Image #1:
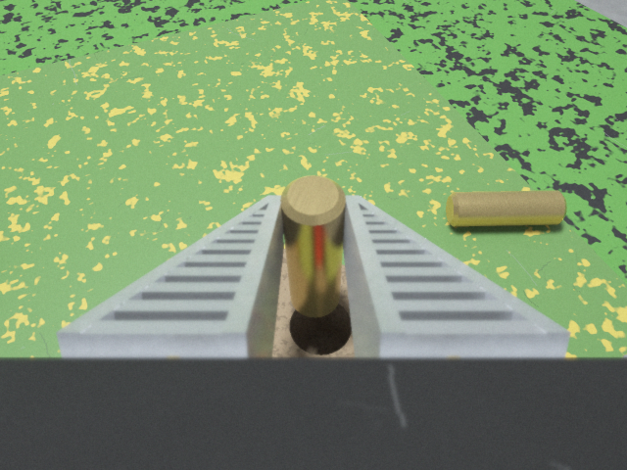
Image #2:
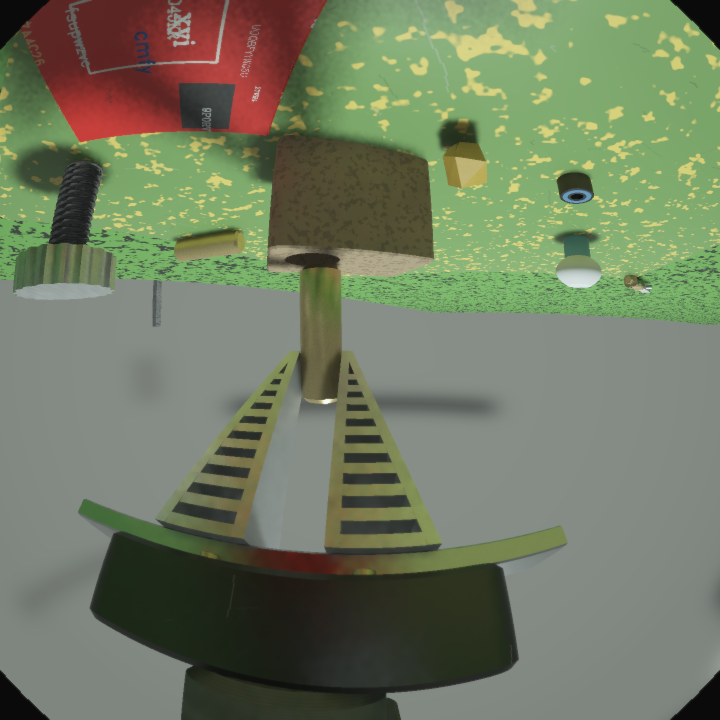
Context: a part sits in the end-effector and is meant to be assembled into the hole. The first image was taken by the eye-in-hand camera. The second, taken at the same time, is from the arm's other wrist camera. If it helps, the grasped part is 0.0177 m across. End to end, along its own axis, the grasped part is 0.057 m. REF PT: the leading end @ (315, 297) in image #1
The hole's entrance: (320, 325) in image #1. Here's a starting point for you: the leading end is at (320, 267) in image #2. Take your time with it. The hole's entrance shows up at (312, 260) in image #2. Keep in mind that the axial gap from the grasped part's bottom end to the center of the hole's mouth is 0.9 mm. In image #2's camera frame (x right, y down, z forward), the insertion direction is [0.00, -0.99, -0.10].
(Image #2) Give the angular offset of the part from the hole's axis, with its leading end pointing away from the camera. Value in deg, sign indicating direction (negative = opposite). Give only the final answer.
+0.8
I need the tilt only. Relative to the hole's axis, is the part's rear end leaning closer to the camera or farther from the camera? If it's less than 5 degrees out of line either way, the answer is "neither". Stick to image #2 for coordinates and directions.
neither
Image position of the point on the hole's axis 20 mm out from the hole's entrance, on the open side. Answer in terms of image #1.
(321, 297)
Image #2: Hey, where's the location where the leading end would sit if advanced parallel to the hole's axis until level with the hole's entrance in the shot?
(320, 265)
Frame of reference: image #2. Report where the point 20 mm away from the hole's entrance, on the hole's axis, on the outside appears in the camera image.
(311, 310)
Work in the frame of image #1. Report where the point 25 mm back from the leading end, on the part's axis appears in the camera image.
(314, 259)
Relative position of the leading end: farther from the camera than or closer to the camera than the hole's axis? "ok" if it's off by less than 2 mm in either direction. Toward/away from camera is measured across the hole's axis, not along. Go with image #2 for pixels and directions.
farther
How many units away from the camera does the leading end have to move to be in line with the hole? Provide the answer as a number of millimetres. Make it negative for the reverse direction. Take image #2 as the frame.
-10
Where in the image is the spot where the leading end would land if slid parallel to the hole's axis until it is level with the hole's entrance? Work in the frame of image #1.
(315, 299)
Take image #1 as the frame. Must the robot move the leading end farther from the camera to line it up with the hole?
no
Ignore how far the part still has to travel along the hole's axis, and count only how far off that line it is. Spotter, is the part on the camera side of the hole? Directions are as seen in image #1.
No
